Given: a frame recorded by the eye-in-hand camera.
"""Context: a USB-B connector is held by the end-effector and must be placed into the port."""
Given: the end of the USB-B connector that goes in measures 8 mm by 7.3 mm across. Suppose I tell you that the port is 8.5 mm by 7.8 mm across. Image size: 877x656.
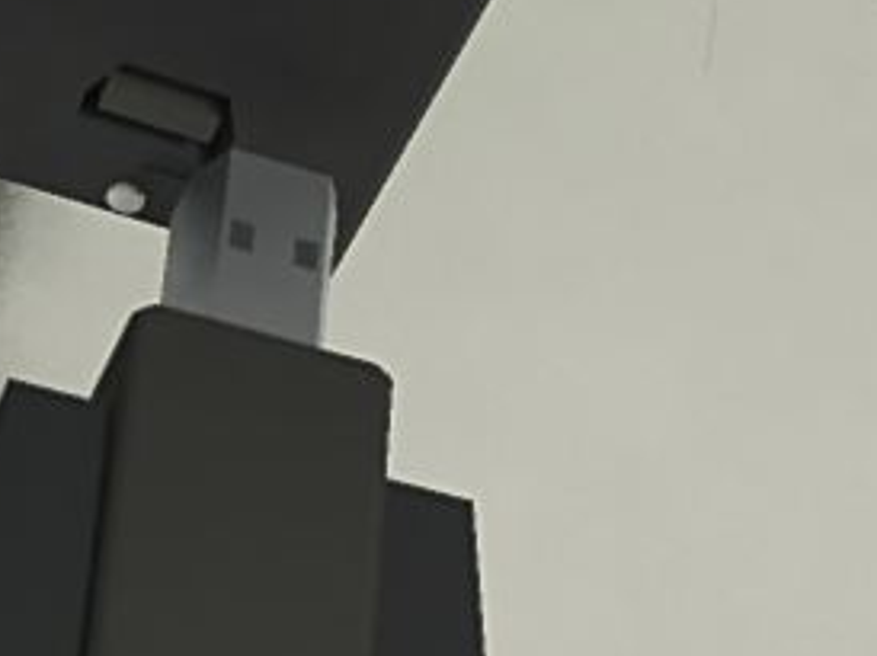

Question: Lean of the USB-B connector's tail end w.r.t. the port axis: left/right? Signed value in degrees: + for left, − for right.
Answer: -1
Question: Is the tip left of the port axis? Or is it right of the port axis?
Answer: Right
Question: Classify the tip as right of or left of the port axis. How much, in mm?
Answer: Right, 6 mm
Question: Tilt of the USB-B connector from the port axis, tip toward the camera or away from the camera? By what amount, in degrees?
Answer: Toward, 2°
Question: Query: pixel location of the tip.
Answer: (261, 198)
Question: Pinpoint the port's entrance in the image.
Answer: (157, 124)
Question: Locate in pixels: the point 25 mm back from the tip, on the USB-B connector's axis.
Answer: (218, 596)
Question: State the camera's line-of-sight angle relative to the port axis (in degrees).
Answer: 48°
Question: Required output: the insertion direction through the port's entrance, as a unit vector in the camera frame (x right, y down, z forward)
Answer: [0.00, -0.85, 0.52]
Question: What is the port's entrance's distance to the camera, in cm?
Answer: 14.4 cm
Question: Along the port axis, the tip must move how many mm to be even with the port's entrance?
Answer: 5 mm
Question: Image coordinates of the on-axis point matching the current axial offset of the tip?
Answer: (145, 197)
